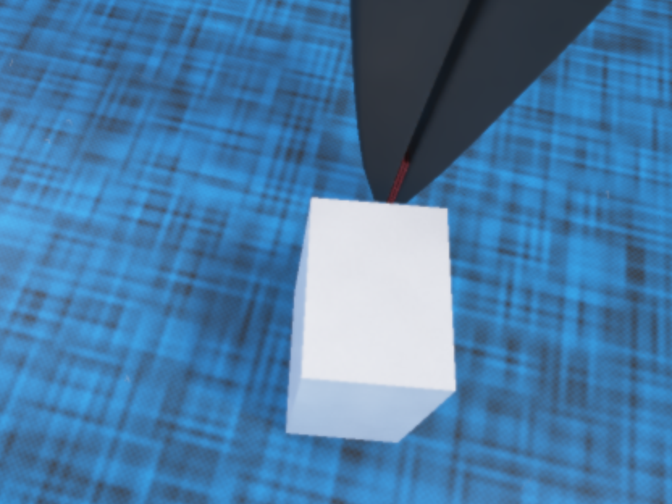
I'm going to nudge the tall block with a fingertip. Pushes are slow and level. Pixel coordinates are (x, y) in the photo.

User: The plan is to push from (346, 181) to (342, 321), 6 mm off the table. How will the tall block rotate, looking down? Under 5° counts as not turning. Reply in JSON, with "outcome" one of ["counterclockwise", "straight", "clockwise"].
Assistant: {"outcome": "straight"}
